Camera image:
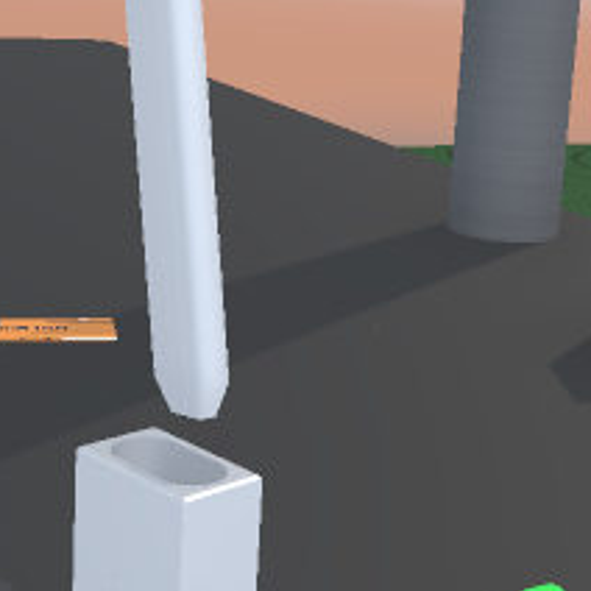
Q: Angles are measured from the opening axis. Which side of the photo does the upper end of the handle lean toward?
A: The left.
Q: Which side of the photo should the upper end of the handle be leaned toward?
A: The right.
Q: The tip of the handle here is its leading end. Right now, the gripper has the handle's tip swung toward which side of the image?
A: Right
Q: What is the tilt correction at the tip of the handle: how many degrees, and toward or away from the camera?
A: 8° away from the camera
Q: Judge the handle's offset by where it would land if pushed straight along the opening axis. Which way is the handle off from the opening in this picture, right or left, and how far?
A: Right, 2.5 mm
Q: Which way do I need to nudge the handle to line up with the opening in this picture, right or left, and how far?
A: Left, 2.5 mm
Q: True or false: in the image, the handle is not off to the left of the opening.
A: True
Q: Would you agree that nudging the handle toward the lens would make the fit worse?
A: No
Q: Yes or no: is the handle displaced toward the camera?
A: No
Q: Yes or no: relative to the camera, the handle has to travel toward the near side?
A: Yes
